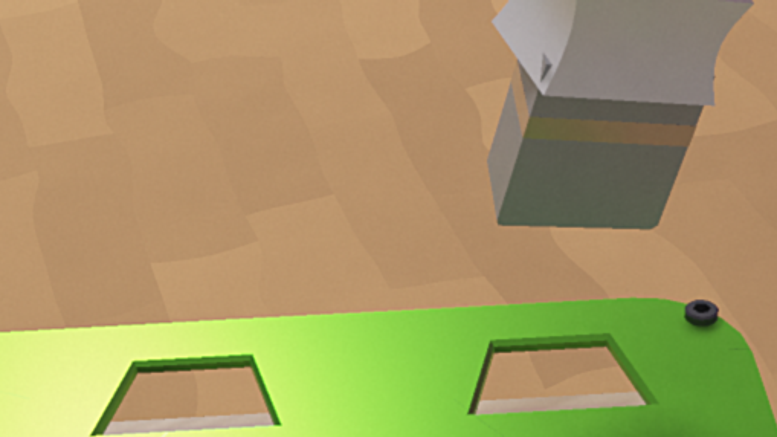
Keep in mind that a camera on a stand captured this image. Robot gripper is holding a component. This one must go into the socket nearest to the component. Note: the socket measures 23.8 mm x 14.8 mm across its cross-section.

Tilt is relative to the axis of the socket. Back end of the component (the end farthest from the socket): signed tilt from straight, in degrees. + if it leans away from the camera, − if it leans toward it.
2°

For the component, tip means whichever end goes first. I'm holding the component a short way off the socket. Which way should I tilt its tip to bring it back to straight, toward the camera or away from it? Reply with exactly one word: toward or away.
away

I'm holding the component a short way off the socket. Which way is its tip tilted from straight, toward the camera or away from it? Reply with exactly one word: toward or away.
toward

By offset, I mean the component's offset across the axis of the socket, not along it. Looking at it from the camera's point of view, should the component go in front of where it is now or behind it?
front

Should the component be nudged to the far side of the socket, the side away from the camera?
No

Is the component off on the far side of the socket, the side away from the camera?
Yes

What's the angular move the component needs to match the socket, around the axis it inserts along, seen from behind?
15 degrees clockwise

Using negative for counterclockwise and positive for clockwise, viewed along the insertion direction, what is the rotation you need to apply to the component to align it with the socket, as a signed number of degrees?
+15°

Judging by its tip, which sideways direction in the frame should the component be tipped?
Right

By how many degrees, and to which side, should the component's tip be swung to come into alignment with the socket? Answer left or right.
16 degrees, right

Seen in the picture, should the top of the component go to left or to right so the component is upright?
left
